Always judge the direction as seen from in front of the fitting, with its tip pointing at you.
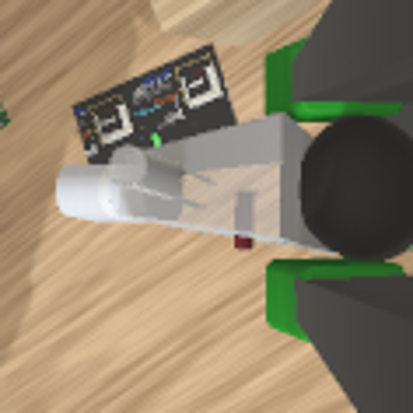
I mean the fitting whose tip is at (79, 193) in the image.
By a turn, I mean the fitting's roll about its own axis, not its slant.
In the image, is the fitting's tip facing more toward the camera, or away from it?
away

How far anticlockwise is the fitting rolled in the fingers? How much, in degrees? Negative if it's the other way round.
7
